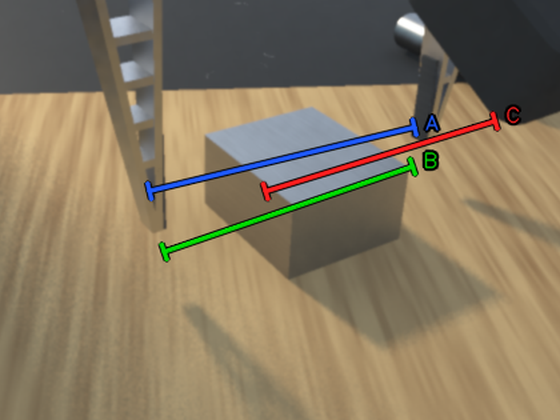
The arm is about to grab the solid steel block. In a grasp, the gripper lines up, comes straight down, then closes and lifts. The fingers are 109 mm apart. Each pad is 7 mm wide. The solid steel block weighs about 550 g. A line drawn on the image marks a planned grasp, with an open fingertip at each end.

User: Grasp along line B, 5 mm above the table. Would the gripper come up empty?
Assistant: No
